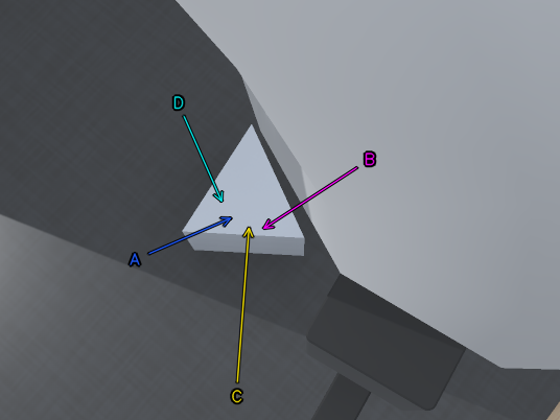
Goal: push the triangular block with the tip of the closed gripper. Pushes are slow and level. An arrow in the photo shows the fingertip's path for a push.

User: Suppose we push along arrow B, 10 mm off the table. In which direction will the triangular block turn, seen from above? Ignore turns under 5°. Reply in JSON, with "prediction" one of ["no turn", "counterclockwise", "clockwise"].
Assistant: {"prediction": "clockwise"}

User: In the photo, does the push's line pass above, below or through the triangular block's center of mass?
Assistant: Below it

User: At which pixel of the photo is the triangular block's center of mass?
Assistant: (249, 208)

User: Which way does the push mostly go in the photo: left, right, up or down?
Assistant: left
